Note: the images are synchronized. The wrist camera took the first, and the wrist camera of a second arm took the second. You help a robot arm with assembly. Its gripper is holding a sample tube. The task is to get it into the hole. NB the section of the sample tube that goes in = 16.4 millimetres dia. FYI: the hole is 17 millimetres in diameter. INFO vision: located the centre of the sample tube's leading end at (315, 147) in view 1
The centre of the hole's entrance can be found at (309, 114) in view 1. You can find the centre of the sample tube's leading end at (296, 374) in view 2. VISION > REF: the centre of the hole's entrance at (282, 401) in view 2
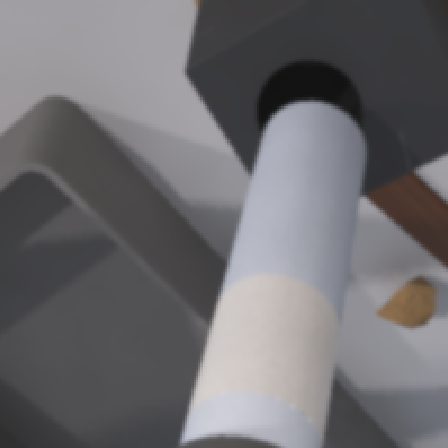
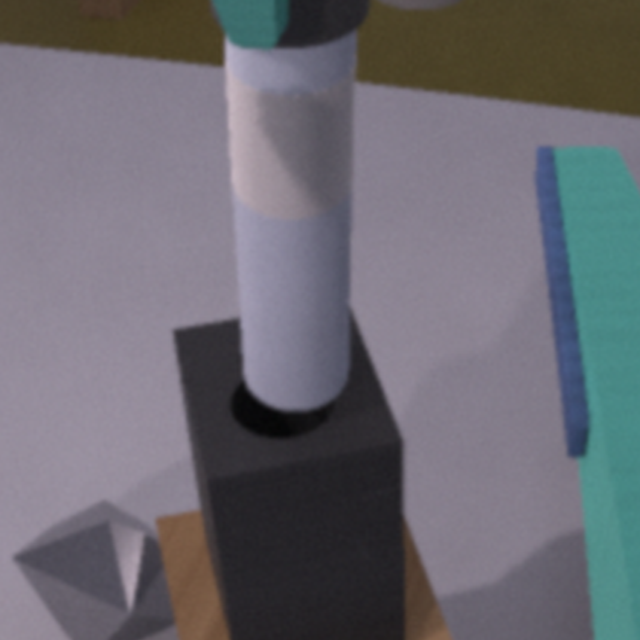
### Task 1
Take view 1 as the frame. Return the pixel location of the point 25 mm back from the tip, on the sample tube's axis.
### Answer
(294, 247)
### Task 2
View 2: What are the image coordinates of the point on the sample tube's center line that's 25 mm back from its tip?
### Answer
(294, 262)
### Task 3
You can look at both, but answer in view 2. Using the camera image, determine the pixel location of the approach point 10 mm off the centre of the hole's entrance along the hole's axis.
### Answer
(278, 355)
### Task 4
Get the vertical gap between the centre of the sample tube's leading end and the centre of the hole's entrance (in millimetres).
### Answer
5.8
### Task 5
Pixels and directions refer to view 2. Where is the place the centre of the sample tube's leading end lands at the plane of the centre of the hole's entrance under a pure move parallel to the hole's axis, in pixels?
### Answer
(298, 400)
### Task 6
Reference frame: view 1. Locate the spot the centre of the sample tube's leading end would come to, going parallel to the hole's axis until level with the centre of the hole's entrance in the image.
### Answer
(315, 130)
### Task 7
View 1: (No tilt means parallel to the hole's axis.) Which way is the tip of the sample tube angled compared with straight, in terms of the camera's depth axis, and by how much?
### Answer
Toward the camera, 5°
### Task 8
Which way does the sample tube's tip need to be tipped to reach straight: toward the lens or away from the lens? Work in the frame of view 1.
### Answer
Away from the lens, by 5°.
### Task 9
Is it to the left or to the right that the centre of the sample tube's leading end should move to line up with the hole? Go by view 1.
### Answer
Left
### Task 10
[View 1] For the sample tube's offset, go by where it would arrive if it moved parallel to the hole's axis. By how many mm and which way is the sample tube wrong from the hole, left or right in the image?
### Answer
0.9 mm right
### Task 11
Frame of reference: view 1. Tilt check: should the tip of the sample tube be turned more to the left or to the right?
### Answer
left
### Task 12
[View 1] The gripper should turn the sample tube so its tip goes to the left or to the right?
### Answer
So the tip goes to the left.
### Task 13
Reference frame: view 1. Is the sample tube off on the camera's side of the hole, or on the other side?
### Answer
the other side
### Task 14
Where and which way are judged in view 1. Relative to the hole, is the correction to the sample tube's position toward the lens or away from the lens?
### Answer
Toward the lens
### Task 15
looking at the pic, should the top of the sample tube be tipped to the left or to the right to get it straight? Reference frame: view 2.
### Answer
left
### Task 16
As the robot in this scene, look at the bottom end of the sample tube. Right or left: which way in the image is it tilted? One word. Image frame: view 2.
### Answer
left
